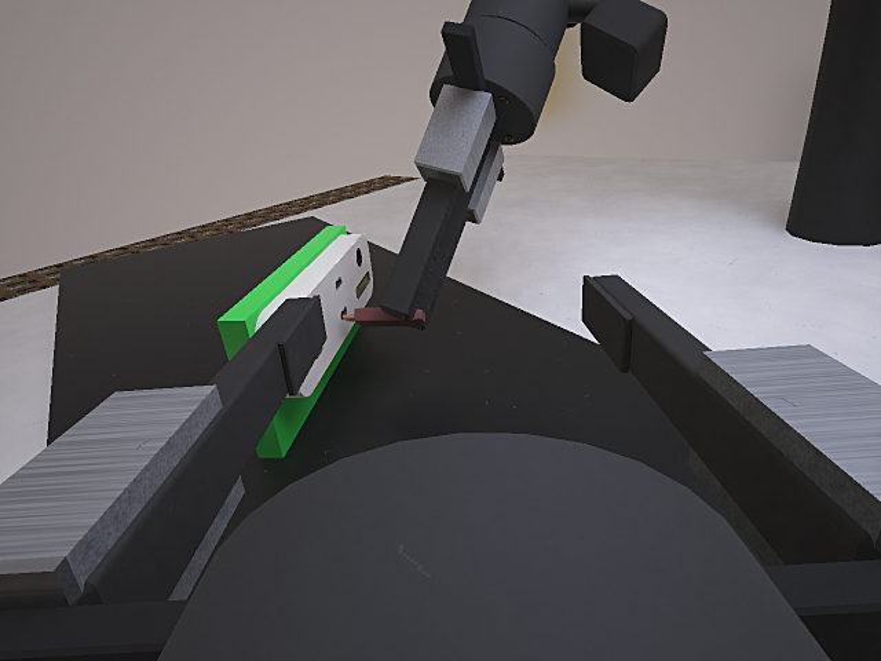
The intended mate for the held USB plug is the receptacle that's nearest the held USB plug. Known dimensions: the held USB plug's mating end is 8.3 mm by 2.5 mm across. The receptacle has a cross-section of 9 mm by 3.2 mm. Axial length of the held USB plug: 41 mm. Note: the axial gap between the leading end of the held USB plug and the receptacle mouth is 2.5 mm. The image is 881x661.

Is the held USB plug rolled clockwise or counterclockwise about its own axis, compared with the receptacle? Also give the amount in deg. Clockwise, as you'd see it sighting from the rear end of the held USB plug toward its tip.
Unclear from this view: probably between 68° clockwise and 28° clockwise. I'd look again from closer, or from another side.

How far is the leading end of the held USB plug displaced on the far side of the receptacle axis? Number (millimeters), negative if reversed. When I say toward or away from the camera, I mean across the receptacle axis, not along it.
-5.3

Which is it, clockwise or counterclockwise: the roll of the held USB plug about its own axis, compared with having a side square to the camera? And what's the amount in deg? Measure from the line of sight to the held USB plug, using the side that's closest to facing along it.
Can't tell exactly from this view: somewhere between 46° clockwise and 7° clockwise. I'd look again from closer, or from another side.

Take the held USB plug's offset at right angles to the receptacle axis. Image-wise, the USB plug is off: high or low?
Low

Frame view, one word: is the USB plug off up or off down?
down
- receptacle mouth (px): [343, 313]
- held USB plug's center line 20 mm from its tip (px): [383, 317]
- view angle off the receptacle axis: 71°
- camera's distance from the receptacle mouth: 26.9 cm
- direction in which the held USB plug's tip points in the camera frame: [-0.99, 0.02, 0.14]
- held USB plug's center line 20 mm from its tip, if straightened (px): [383, 317]
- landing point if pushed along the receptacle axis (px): [340, 318]
